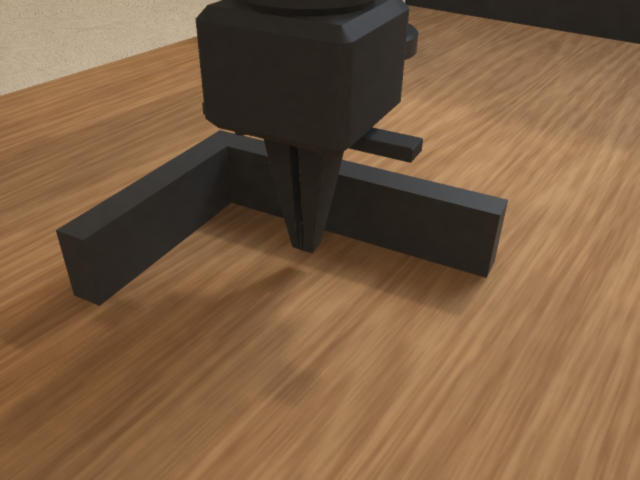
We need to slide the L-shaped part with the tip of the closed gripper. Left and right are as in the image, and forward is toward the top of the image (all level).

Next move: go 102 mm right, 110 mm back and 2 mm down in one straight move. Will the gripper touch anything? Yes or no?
No
